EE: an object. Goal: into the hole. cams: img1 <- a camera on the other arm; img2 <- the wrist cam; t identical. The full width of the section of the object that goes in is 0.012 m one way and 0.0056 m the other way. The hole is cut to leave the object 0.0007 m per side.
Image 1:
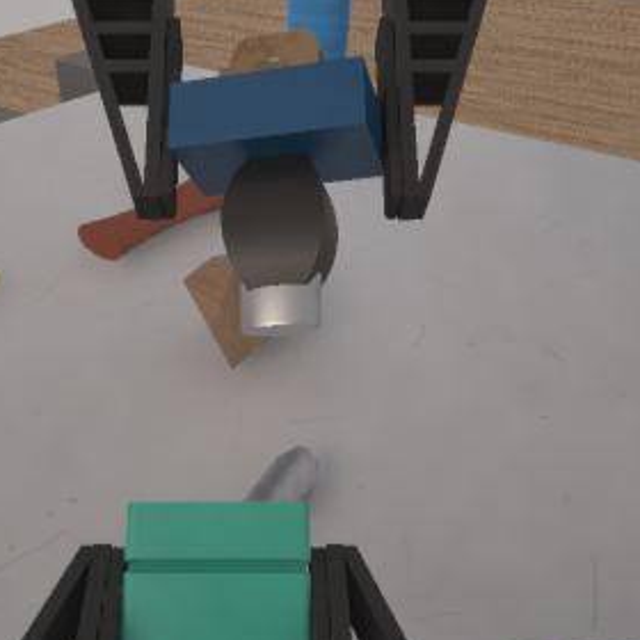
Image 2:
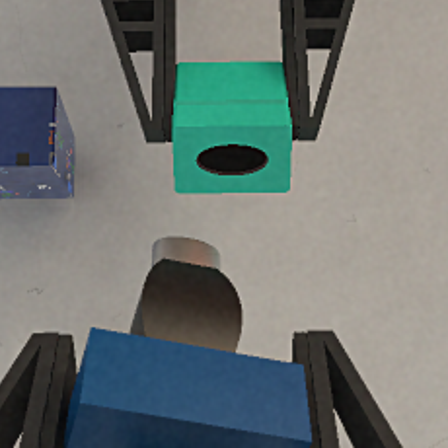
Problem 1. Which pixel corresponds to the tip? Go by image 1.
(281, 330)
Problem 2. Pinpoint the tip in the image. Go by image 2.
(186, 249)
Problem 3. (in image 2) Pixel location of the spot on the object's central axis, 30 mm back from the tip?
(182, 407)
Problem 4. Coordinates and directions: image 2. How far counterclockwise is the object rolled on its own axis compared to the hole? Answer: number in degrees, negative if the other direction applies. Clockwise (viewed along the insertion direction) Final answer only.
-15
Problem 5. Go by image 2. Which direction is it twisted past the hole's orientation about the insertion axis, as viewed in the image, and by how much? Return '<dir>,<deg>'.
clockwise,15
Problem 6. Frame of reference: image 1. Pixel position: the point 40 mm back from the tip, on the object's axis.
(279, 90)
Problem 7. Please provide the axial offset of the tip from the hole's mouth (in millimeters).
25 mm
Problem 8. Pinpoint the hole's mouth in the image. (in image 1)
(220, 511)
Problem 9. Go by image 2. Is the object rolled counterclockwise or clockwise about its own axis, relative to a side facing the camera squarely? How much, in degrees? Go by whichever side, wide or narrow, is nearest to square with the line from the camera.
clockwise, 13°
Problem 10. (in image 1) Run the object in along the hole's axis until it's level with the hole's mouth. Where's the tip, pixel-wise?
(283, 509)
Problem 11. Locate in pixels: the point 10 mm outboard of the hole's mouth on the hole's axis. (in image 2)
(233, 195)
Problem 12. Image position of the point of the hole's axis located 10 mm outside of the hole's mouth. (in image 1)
(221, 435)
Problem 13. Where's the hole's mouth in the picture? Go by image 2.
(232, 160)
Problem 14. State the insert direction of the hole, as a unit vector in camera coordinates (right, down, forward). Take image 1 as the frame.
[0.00, 0.89, -0.45]
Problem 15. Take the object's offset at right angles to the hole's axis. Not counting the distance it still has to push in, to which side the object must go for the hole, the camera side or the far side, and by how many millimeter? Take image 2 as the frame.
To the far side, 1 mm.
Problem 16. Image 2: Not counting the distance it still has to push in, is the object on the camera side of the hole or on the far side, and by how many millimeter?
On the camera side, 1 mm.
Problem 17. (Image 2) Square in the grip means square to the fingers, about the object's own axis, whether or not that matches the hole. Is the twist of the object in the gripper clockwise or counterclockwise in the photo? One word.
clockwise
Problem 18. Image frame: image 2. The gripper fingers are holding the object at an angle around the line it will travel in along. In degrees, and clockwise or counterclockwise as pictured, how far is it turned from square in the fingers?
15 degrees, clockwise
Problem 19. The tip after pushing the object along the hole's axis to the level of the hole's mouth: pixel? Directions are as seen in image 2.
(189, 156)
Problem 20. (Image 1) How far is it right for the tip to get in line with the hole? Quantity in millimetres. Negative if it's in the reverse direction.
-8
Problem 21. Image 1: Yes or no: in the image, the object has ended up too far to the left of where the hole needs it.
No
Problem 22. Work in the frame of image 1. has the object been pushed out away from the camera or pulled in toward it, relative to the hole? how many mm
pulled in toward the camera, 1 mm
